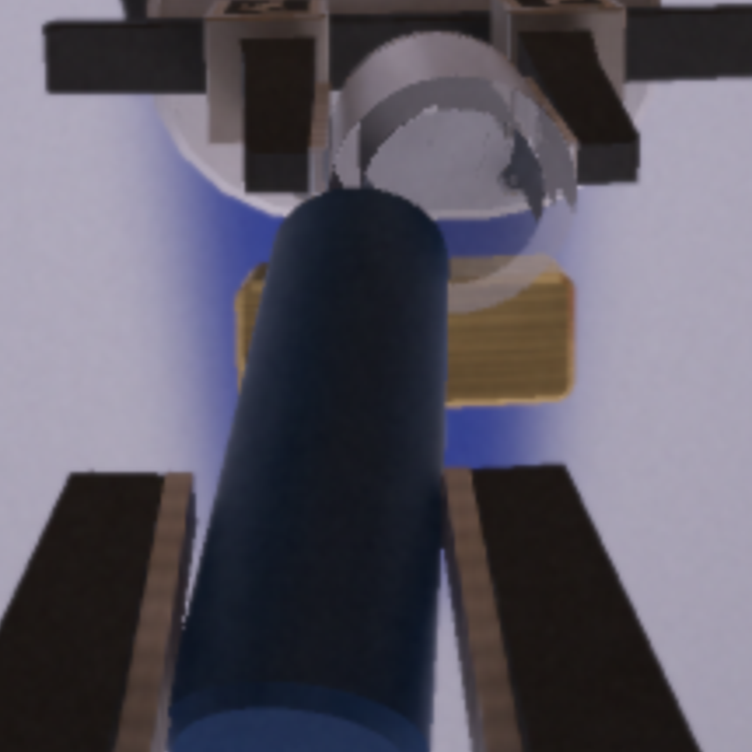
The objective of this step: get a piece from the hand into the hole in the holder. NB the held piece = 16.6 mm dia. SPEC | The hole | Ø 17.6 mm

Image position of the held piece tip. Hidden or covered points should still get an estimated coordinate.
(360, 253)
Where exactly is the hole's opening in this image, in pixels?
(453, 198)
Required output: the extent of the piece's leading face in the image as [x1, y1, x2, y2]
[285, 191, 436, 311]
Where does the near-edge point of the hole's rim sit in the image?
(440, 110)
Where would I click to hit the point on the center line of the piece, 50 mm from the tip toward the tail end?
(299, 711)
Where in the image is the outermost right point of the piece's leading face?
(435, 246)
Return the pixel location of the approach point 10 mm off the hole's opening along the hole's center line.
(464, 234)
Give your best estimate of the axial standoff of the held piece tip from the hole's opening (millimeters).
2.1 mm
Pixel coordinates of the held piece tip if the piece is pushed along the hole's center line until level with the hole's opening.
(360, 245)
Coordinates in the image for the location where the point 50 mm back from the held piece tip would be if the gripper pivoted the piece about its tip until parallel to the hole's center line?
(371, 565)
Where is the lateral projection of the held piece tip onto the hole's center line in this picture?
(455, 205)
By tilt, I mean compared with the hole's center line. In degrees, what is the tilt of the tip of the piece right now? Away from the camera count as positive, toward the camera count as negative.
-15°
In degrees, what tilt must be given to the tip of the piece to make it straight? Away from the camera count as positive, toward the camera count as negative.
+15°
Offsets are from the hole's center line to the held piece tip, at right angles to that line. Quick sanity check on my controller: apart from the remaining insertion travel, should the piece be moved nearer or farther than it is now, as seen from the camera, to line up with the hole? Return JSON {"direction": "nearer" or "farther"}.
{"direction": "nearer"}
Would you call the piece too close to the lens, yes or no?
No
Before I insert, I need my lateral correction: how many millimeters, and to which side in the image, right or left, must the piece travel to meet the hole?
9.5 mm, right
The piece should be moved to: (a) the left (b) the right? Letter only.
b
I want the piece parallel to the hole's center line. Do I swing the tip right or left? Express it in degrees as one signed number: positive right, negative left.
-7
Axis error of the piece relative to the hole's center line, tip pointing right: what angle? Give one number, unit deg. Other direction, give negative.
7
